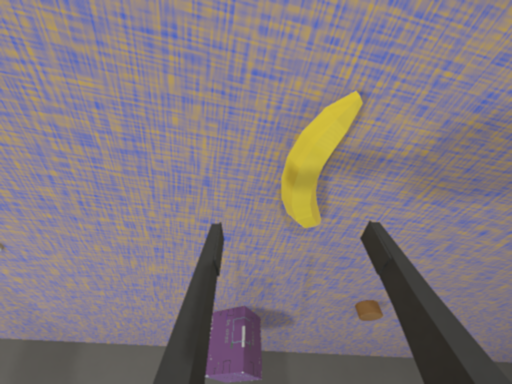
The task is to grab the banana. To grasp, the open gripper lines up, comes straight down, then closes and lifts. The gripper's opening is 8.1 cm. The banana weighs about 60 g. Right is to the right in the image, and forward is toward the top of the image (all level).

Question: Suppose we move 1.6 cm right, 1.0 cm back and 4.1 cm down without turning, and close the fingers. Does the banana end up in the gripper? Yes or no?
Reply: No
